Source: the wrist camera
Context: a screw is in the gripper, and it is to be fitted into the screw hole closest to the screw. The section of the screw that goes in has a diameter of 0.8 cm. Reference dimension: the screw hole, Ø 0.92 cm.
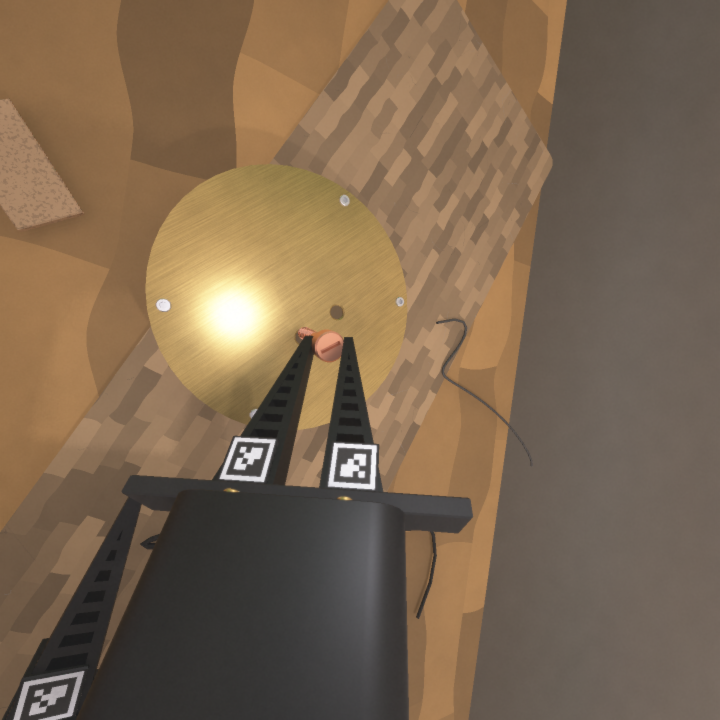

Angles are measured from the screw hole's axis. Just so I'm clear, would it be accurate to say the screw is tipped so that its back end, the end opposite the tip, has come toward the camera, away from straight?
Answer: Yes
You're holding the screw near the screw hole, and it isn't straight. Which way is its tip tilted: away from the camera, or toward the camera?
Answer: away
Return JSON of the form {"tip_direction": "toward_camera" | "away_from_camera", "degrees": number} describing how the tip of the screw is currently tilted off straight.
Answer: {"tip_direction": "away_from_camera", "degrees": 2}
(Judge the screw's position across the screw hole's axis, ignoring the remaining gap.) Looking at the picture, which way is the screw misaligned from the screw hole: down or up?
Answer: Up
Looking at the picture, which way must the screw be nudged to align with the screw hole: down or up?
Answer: Down
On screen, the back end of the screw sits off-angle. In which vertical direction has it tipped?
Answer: Down
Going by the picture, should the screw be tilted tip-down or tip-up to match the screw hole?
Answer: tip-down
